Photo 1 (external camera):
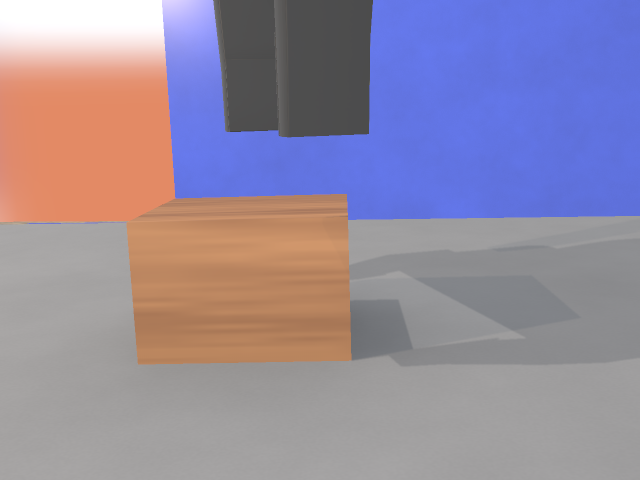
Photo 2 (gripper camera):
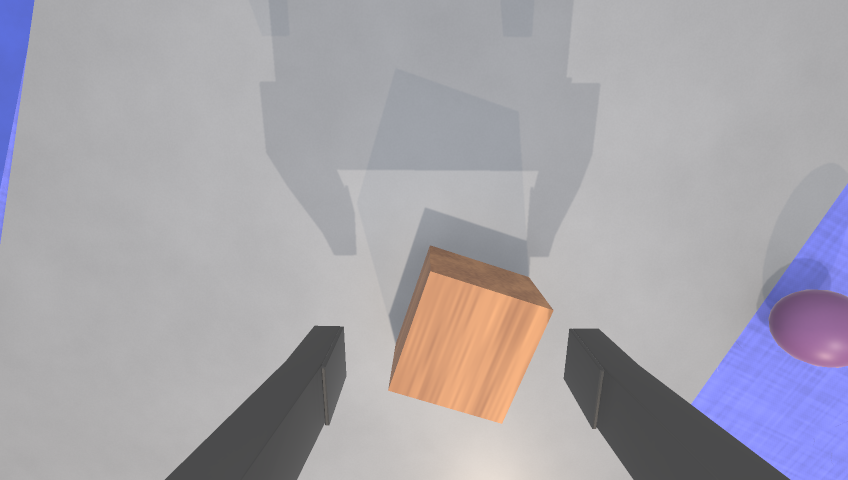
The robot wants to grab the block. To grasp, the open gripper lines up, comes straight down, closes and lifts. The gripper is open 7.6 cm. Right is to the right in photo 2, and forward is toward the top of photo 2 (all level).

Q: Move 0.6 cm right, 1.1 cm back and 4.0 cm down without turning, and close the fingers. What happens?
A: It's held firmly, and lifts cleanly.

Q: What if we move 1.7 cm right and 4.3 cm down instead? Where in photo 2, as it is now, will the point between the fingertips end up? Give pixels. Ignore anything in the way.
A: [486, 301]

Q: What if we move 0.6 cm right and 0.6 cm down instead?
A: [470, 343]

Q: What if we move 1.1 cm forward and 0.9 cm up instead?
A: [458, 336]

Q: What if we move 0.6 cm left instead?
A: [437, 353]

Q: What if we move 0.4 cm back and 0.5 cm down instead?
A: [454, 354]

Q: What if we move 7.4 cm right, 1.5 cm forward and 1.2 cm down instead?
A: [657, 300]

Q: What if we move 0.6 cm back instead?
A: [455, 368]

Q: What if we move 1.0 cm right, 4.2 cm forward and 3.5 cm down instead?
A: [475, 214]
